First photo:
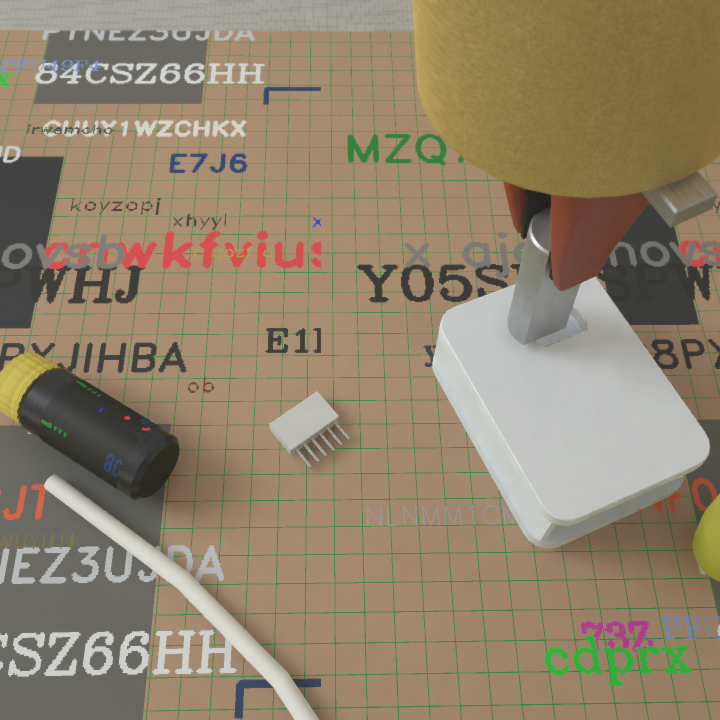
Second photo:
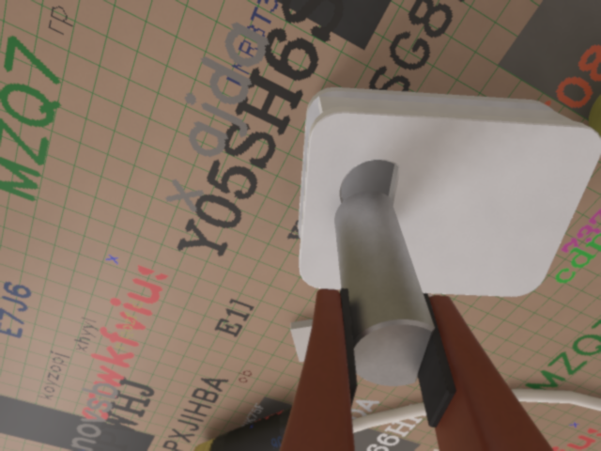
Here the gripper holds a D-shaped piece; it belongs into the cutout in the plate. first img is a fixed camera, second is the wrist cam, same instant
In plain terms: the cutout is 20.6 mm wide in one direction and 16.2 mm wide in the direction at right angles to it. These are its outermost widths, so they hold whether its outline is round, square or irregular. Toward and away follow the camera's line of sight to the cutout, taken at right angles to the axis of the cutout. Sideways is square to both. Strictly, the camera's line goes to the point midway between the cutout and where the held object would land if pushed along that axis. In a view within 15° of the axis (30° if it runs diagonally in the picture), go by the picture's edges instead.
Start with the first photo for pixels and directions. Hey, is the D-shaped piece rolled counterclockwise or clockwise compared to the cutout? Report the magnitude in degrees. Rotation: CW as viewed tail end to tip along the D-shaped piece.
0.0°
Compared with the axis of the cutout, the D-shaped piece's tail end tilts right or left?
left
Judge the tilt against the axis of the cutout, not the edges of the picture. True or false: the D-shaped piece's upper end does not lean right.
true
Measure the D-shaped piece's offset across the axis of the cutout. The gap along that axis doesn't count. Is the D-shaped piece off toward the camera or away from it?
toward
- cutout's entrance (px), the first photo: (557, 324)
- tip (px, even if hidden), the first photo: (536, 324)
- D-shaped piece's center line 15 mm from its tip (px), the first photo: (542, 301)
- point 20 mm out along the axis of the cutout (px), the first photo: (570, 292)
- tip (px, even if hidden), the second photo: (366, 218)
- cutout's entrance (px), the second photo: (374, 191)
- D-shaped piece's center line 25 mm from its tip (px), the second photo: (378, 269)
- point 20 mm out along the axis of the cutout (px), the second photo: (387, 225)
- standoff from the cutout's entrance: 2.4 mm
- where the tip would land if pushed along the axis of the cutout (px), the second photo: (365, 214)
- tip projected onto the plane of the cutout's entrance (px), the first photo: (534, 328)
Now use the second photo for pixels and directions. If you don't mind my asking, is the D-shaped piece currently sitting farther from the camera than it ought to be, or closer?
farther
